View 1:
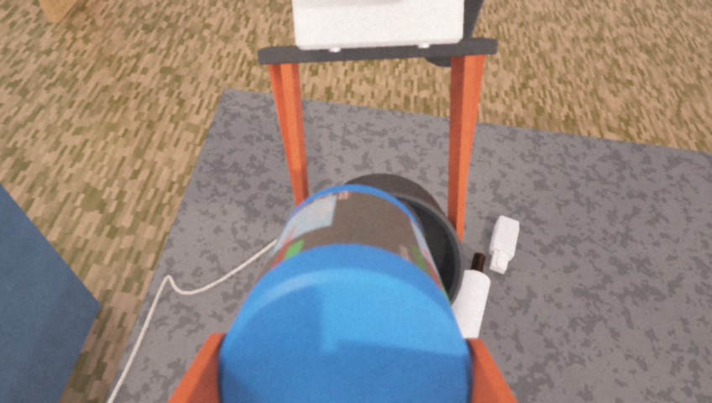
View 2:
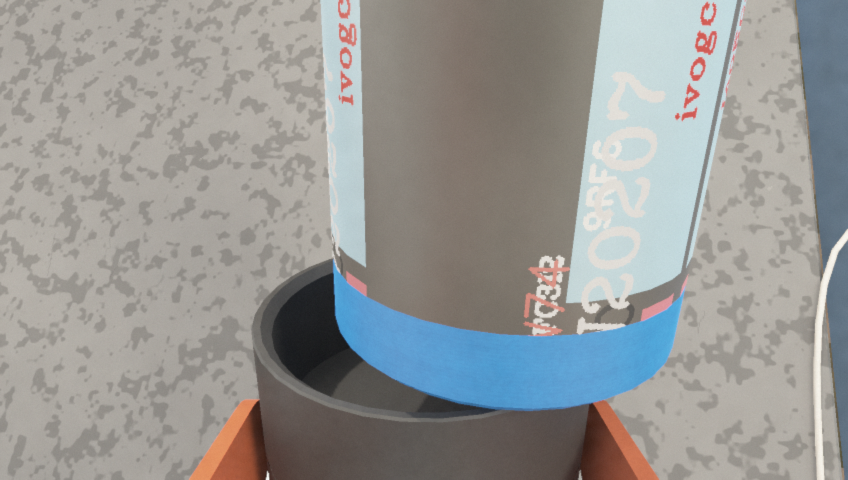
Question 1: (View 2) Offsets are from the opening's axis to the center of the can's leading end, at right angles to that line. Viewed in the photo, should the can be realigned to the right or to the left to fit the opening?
Left

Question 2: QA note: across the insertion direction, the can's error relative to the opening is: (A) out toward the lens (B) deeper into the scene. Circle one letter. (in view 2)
A
